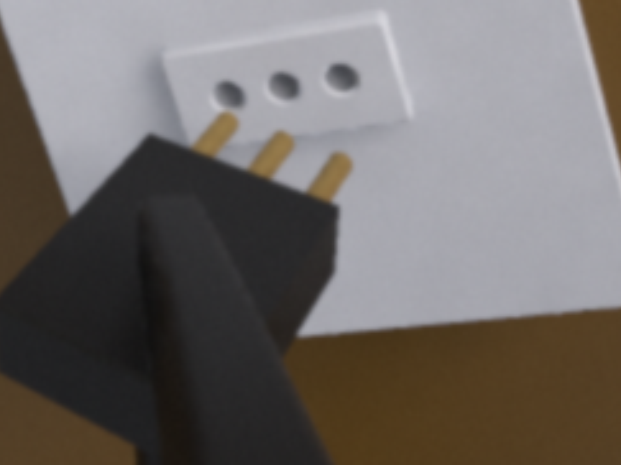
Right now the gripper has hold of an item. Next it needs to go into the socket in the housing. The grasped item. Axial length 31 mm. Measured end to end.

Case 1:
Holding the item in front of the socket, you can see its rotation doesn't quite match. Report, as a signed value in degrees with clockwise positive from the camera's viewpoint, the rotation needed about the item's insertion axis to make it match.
-19 degrees

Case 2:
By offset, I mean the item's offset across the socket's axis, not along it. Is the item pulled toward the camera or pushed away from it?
pushed

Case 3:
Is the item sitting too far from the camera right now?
Yes

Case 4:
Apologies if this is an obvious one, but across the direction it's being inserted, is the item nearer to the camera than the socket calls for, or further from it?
further

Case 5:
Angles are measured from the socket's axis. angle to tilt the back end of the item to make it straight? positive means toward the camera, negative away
+2°

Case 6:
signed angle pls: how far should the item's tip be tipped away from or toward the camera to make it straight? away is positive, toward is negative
+2°

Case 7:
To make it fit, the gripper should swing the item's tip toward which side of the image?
Left

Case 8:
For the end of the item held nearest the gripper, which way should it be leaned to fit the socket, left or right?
right
